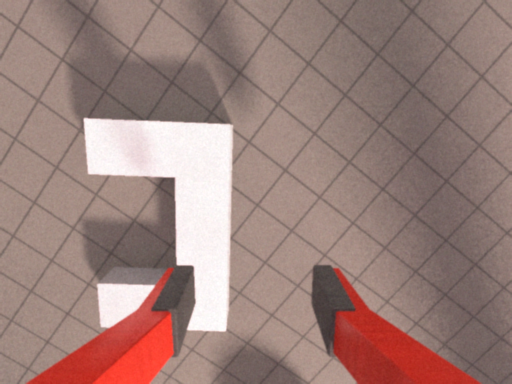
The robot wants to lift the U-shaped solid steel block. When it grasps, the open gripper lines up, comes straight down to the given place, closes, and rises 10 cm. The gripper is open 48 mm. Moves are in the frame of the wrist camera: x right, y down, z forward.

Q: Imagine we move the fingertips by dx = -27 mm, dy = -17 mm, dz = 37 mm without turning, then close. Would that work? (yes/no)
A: yes

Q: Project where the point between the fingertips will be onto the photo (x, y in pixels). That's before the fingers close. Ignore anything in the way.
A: (203, 232)

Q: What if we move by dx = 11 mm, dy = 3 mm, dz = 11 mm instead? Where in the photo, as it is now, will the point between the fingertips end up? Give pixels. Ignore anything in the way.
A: (278, 285)

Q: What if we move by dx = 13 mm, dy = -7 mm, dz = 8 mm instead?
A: (283, 262)
